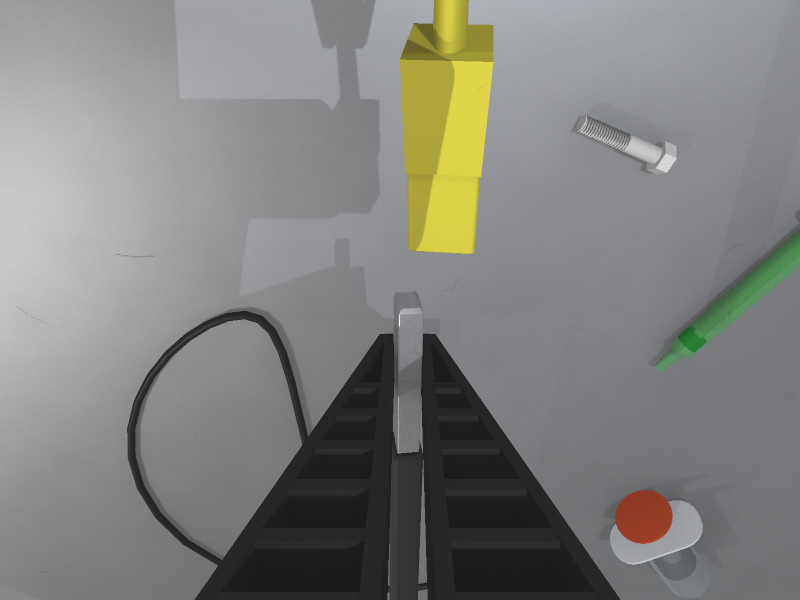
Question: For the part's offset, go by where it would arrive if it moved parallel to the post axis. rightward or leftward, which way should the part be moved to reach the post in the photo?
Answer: leftward

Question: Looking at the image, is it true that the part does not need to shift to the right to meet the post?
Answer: Yes

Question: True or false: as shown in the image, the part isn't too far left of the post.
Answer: True

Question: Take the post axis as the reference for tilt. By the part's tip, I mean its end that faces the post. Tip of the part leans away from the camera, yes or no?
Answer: Yes

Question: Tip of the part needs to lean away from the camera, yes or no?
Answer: No

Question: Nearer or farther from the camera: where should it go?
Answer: nearer

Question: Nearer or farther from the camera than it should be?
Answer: farther

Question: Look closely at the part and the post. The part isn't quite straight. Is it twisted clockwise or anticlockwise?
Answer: clockwise

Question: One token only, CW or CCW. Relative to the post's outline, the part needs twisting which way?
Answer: CCW

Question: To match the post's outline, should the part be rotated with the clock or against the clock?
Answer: against
